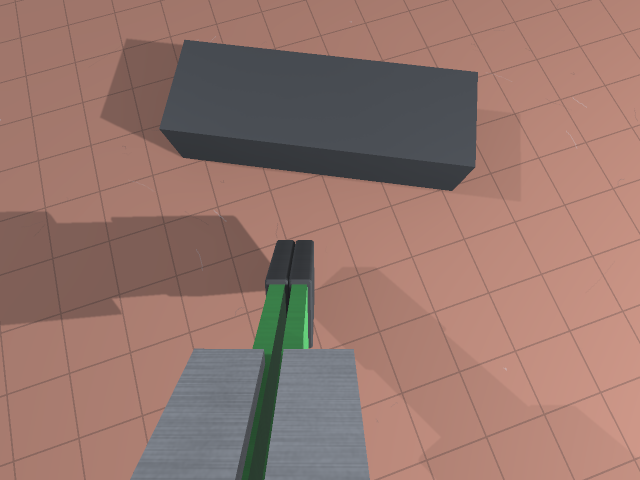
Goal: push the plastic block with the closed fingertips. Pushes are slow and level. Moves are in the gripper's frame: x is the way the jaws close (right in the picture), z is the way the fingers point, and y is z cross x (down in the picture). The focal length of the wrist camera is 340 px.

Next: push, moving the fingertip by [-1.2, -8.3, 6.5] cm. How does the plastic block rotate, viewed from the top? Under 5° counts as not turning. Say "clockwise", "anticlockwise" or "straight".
clockwise
